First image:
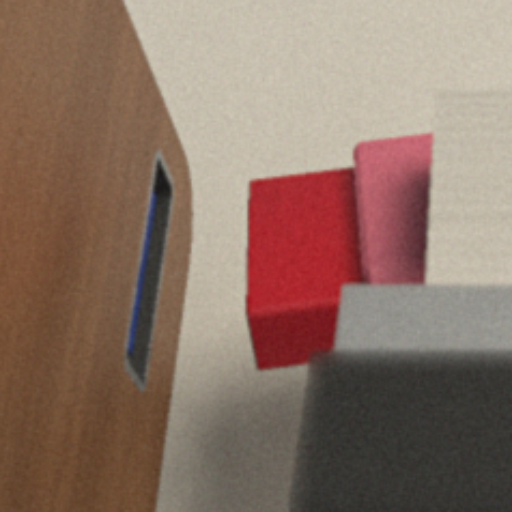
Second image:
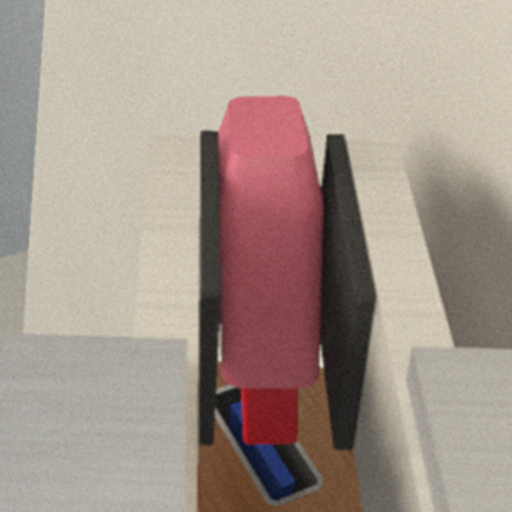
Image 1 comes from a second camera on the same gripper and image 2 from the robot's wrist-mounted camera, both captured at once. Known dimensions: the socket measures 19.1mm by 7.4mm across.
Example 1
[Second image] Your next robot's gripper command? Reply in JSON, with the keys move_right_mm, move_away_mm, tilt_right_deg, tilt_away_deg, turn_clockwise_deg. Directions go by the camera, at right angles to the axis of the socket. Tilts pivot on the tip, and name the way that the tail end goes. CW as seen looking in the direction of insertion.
{"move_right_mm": 0.0, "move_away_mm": 0.0, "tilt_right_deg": 5, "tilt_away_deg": -8, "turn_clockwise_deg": -27}
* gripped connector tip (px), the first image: [252, 271]
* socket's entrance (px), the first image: [150, 268]
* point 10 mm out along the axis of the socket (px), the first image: [260, 270]
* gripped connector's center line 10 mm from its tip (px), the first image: [363, 256]
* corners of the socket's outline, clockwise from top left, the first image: [157, 154], [172, 189], [143, 386], [125, 358]
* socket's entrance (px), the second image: [262, 438]
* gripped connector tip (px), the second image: [267, 394]
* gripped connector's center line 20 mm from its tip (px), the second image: [266, 273]
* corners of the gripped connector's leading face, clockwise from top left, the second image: [239, 349], [287, 349], [298, 445], [243, 445]
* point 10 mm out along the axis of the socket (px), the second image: [267, 390]
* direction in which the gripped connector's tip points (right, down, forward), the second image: [0.04, 0.92, 0.39]
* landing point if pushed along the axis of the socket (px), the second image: [262, 438]
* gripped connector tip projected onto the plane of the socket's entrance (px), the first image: [150, 269]
